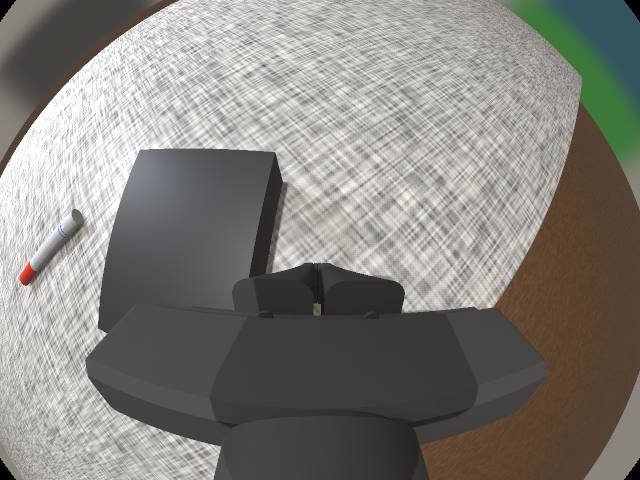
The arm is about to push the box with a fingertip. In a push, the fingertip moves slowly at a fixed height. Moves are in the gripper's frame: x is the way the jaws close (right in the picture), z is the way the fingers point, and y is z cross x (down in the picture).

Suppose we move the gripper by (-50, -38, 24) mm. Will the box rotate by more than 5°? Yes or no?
Yes

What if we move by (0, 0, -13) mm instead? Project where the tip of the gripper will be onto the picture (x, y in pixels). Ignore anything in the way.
(317, 284)

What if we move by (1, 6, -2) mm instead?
(319, 282)
